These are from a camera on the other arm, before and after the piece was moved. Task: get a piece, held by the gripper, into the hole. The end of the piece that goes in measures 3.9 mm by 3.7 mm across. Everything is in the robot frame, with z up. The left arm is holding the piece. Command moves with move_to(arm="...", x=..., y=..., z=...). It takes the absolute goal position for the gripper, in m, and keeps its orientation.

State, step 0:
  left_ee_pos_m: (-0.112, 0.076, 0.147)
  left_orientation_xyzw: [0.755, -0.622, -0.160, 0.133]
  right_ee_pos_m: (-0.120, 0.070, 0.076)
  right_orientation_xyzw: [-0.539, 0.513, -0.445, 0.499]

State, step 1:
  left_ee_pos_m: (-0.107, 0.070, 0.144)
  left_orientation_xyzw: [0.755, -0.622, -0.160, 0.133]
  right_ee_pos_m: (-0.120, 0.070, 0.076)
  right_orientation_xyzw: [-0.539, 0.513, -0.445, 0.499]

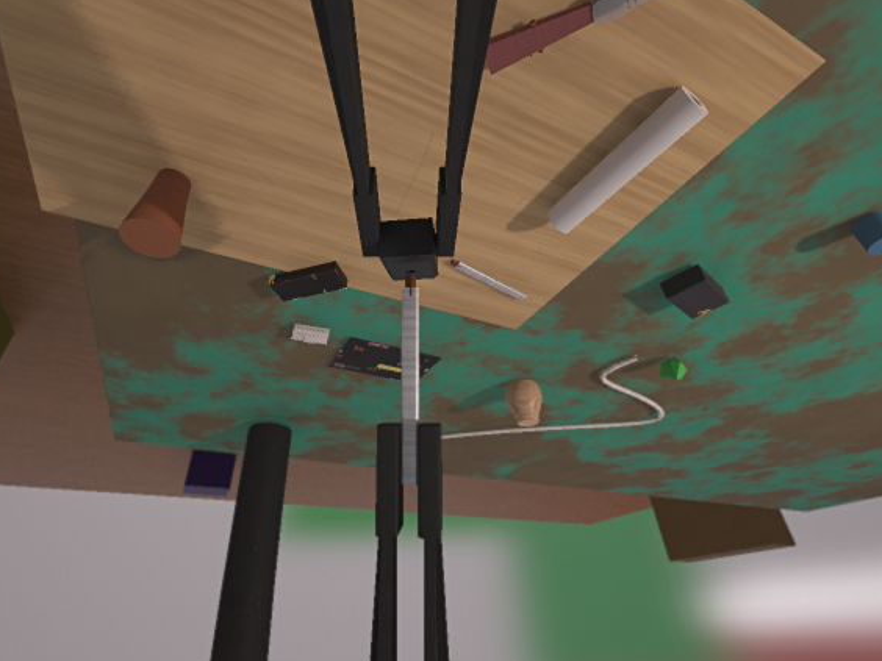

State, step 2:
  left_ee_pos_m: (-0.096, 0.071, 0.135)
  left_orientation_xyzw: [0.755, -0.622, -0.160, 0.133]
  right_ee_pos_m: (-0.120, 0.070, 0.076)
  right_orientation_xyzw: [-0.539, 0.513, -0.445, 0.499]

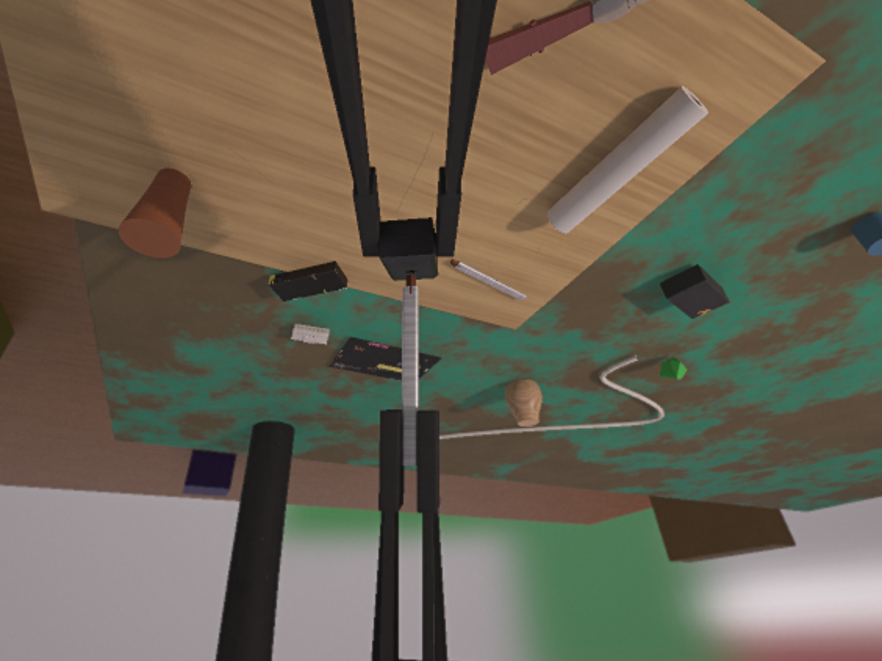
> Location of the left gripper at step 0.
(-0.112, 0.076, 0.147)
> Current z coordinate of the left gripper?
0.135 m
